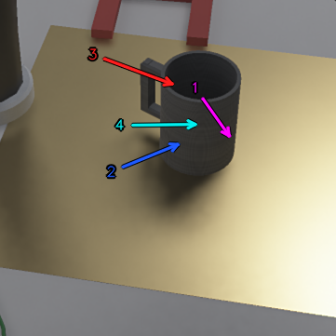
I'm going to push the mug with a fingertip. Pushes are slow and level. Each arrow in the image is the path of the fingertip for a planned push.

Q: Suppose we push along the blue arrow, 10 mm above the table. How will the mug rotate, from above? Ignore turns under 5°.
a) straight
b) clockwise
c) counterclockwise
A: a
